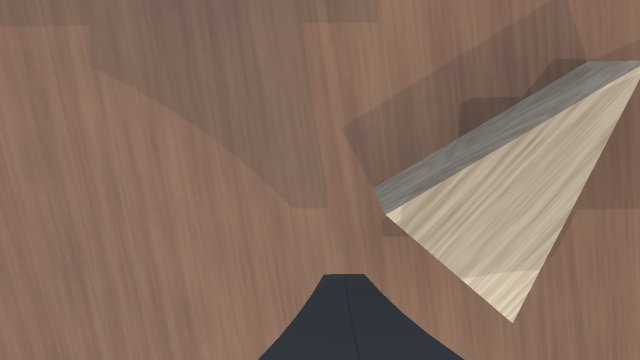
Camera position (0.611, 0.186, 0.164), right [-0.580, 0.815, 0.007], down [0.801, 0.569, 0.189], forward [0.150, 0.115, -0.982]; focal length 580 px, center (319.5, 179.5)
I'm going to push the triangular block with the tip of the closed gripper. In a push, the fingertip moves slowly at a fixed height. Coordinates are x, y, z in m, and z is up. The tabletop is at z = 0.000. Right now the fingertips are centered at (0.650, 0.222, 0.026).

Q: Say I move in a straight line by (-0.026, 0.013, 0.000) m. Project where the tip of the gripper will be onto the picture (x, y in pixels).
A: (446, 229)

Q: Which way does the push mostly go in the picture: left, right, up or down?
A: right

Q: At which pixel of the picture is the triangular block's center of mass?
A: (494, 190)

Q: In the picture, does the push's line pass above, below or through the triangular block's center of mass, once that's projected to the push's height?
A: Through it

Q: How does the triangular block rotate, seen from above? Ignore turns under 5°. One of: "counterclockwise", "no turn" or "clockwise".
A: no turn

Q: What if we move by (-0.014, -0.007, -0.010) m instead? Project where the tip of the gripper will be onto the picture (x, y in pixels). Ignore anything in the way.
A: (351, 212)
